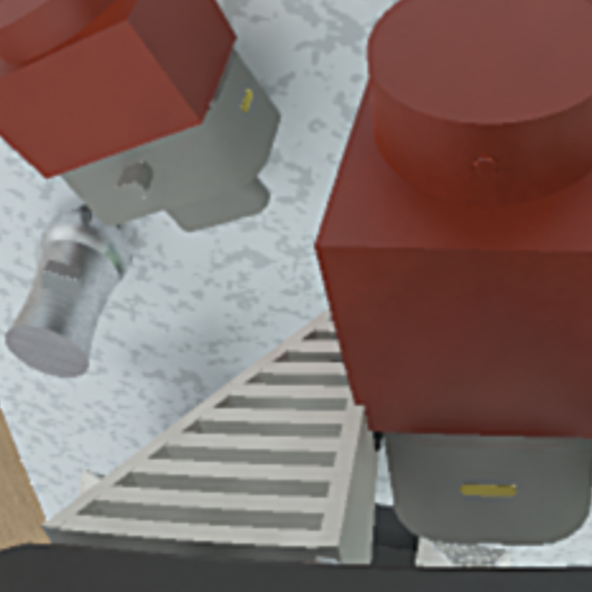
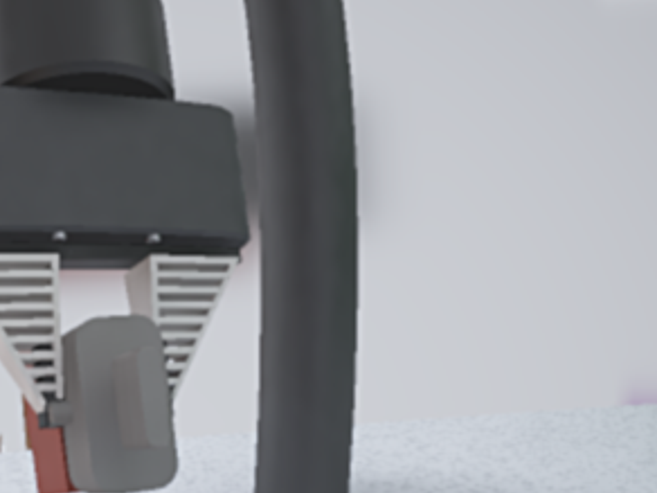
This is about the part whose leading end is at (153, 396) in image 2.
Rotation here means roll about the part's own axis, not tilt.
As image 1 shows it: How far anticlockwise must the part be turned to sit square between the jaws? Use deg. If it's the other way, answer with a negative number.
3

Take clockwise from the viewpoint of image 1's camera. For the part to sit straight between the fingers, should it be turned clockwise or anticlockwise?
anticlockwise

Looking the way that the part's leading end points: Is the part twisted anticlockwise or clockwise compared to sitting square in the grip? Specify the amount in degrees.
clockwise, 3°

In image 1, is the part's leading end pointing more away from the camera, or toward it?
away
